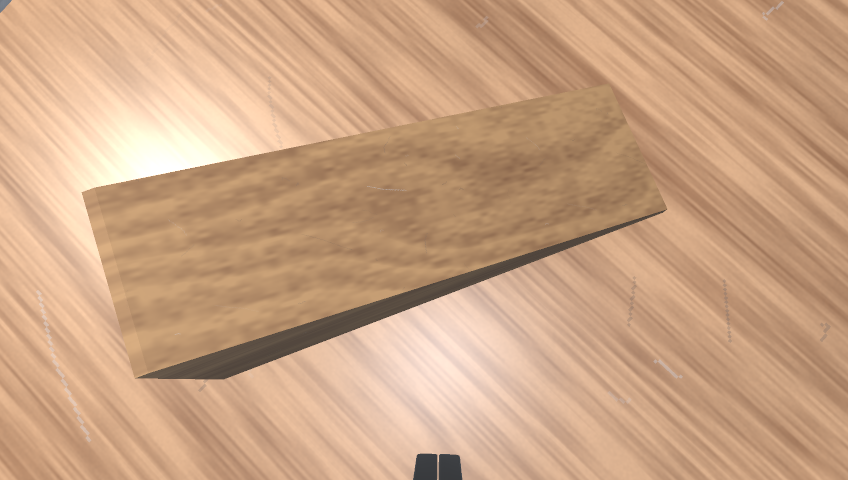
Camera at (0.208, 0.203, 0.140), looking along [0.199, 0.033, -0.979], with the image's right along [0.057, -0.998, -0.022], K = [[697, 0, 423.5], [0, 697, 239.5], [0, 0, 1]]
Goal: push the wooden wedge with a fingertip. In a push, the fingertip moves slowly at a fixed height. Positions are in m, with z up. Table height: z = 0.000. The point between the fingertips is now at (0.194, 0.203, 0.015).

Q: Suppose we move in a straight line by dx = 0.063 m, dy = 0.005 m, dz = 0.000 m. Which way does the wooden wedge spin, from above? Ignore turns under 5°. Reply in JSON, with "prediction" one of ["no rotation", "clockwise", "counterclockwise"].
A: {"prediction": "counterclockwise"}

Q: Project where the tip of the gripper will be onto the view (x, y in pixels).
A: (431, 120)

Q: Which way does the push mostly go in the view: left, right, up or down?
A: up

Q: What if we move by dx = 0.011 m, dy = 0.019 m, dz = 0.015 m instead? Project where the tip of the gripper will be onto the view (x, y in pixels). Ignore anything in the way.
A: (319, 401)
